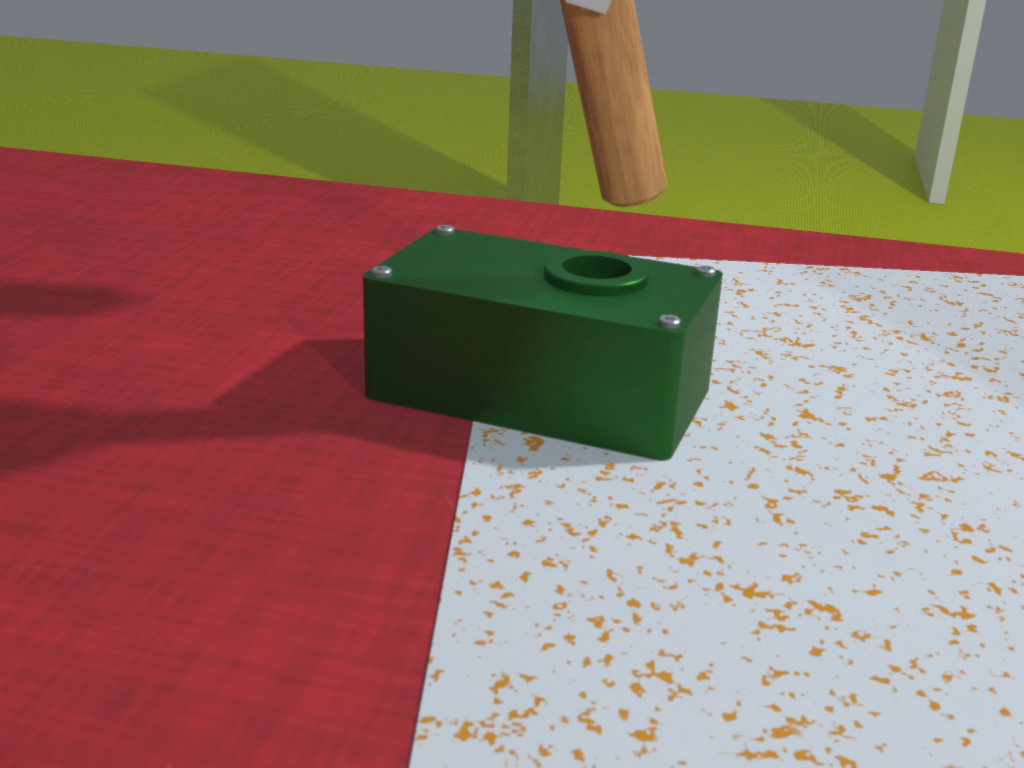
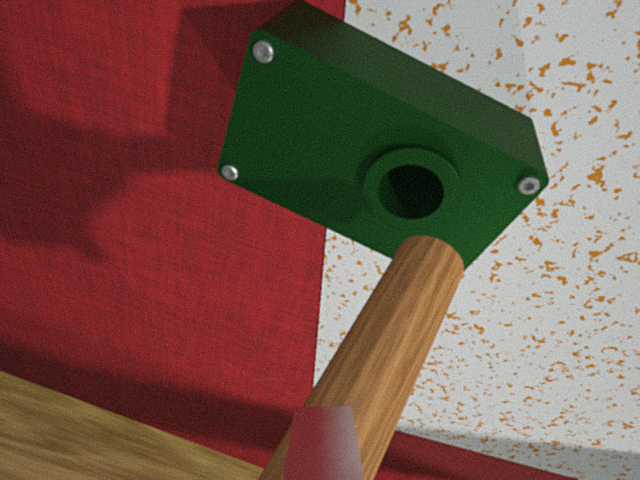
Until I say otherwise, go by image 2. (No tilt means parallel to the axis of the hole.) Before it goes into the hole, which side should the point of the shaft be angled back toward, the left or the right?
It should be angled back toward the left.

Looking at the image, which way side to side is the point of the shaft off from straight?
Right

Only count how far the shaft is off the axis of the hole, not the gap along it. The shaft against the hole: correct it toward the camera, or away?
toward the camera

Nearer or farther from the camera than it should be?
farther

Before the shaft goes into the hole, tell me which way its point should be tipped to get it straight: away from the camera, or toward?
Away

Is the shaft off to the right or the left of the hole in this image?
The right

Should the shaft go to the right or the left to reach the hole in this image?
The left

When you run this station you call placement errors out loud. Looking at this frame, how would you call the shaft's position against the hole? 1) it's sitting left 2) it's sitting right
2
